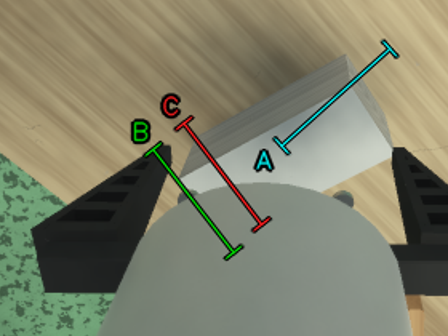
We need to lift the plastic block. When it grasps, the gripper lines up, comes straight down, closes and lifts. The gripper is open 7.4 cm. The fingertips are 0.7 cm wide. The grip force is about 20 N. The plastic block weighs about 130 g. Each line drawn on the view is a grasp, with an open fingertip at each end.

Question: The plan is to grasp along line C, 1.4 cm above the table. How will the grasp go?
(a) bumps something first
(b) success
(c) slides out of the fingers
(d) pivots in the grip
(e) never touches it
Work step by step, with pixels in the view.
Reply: Open fingertips: (183, 123) and (261, 224)
Way in: clear.
The fingers overlap it by 2.3 cm from their tips.
Width at the pads: 4.1 cm
Once gripped, the pads press on it head-on.
Weight: about 130 g
Center of mass: (287, 145), 4.1 cm horizontally from the middle of where it's gripped
The pads can hold that.
Answer: b
